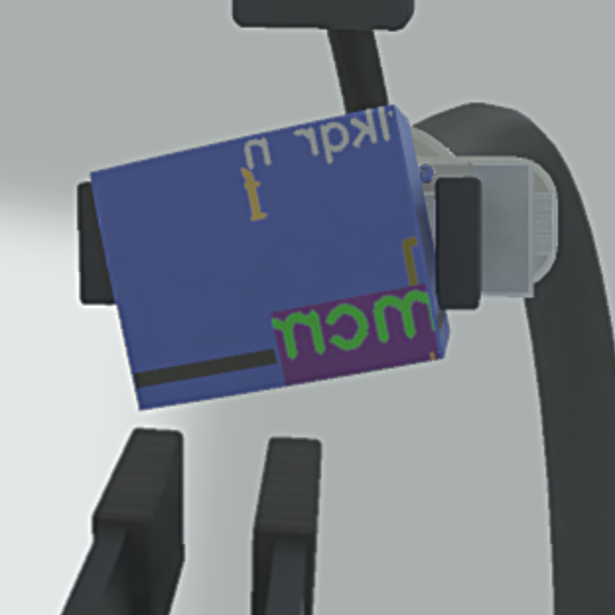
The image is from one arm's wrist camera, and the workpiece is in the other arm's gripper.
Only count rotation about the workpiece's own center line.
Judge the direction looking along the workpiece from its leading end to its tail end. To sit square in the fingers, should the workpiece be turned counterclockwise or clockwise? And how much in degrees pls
clockwise, 11°
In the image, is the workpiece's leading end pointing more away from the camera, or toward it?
toward
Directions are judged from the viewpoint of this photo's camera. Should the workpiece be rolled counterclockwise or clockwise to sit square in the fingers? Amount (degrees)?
clockwise, 11°
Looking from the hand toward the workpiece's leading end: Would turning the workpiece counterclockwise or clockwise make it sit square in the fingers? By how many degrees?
counterclockwise, 11°
